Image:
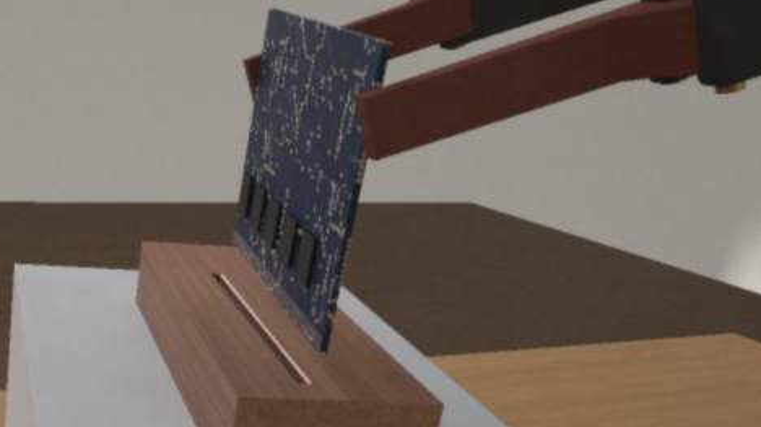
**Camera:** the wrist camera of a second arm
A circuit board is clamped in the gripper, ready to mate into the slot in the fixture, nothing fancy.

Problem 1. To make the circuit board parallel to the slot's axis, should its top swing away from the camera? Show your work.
If it were straight, the circuit board would be seen about 74° from end-on
It's seen about 72° from end-on
Its top leans 74 - 72 = 2° towards the camera, so its bottom points away from the camera
=> yes
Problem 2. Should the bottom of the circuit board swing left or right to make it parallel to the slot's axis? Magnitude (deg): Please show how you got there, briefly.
Bottom at (272, 290)
50 mm back along its center line: (309, 80)
If it were straight, that would be at (305, 78)
The difference has a component of 4.4 px right
At about 4.5 px/mm, that's 4.4 / 4.5 = 1.0 mm
Its top leans asin(1.0 / 50) = 1° that way, so its bottom points left
=> 1 deg right
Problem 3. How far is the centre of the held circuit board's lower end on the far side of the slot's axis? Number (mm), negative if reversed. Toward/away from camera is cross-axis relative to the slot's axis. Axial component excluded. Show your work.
Bottom at (272, 290), slot at (253, 319)
Gap along the axis ≈ 8.8 mm
Pushed straight in, it lands at (266, 324)
Its miss has a component of 2.4 px towards the camera
Scale that way ≈ 1.2 px/mm
Offset = 2.4 / 1.2 = 2.0 mm
=> -2.0
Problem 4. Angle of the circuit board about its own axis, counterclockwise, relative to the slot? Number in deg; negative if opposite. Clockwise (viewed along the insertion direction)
-1
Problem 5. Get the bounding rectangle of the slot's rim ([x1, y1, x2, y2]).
[212, 274, 307, 381]
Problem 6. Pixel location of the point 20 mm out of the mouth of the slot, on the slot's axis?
(265, 241)
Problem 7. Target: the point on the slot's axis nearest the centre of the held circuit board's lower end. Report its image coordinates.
(258, 285)
